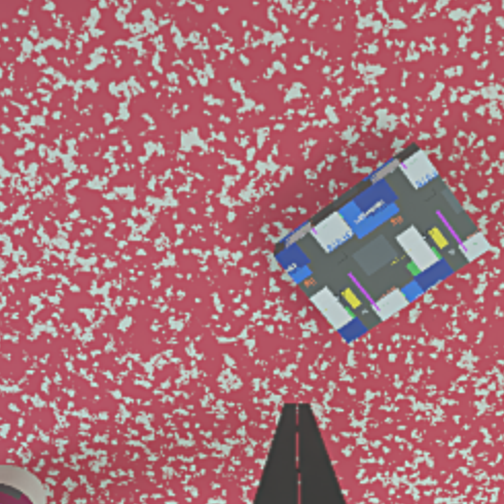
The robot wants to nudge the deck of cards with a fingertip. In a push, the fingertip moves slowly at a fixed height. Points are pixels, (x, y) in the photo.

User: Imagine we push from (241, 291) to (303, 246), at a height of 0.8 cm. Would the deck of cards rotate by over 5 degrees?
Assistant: Yes.
